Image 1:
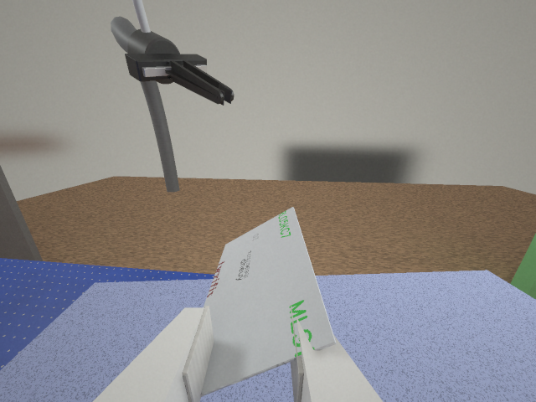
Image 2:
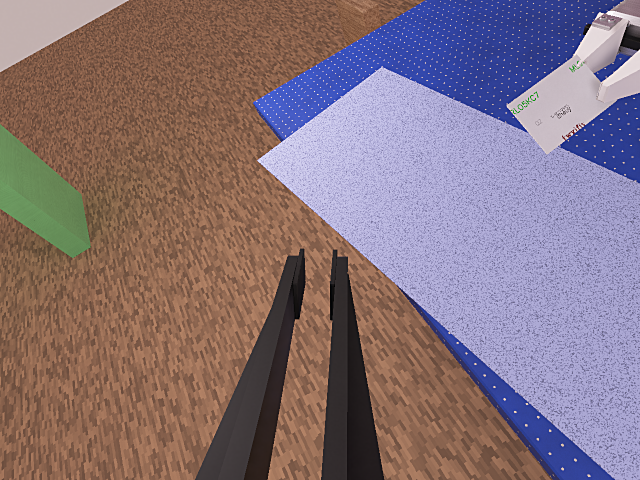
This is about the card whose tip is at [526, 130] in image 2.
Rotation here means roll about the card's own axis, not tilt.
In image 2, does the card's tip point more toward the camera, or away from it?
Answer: Toward
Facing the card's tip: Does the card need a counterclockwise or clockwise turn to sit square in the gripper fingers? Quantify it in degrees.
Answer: 32° counterclockwise
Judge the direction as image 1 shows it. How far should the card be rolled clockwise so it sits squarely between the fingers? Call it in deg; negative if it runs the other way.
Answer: 32
